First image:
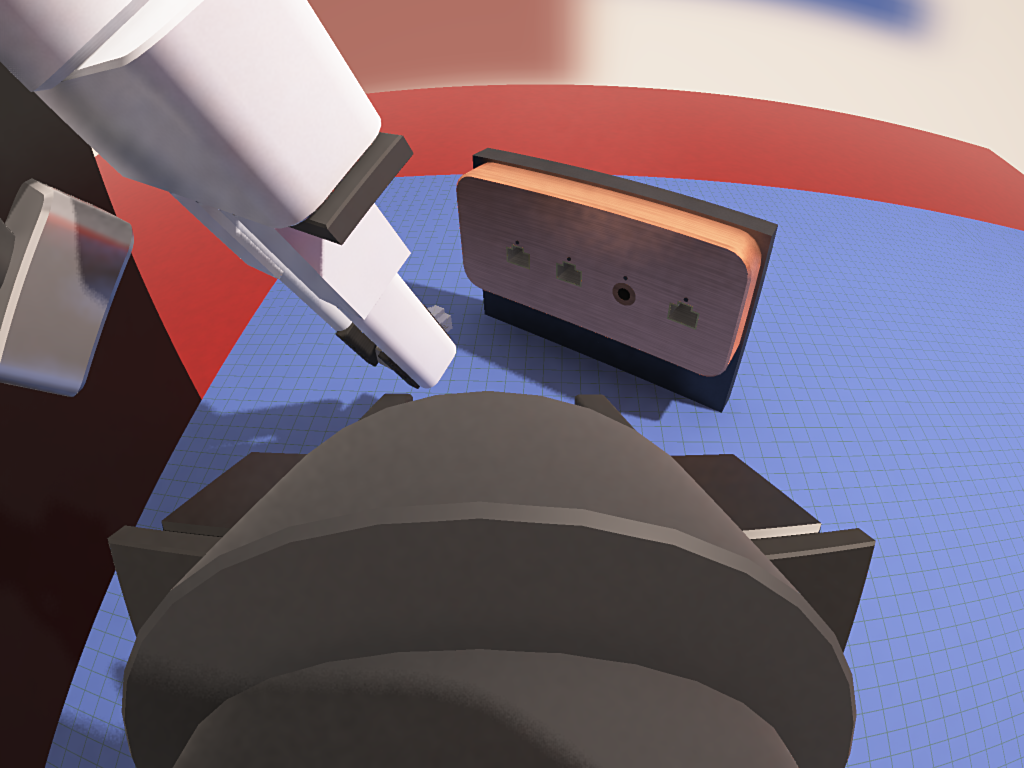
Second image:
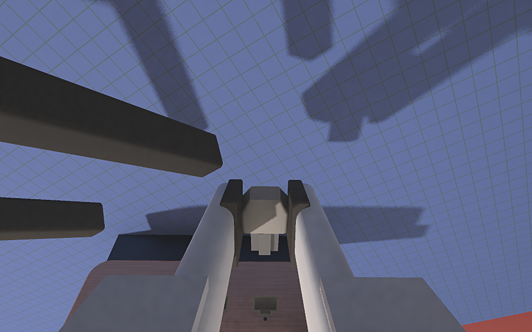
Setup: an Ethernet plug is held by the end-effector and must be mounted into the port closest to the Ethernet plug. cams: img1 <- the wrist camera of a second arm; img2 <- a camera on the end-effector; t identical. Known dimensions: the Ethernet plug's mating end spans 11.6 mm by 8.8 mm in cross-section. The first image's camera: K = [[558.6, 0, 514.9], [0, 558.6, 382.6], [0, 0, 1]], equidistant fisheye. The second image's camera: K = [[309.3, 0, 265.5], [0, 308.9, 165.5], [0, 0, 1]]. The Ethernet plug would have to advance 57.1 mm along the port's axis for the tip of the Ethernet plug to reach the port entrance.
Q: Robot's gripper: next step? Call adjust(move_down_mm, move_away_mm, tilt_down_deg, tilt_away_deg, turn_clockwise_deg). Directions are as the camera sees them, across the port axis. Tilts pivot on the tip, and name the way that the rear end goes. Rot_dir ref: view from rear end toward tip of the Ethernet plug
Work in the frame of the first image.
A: adjust(0.1, 1.0, 0, 0, 0)
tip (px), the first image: (441, 317)
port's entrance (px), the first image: (518, 257)
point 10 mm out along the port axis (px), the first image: (506, 267)
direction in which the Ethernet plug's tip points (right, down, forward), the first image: [0.57, -0.58, 0.58]
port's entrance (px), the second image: (265, 303)
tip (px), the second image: (264, 244)
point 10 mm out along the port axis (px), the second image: (265, 294)
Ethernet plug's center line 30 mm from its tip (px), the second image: (265, 198)
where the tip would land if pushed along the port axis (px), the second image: (264, 305)
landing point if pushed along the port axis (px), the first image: (519, 256)
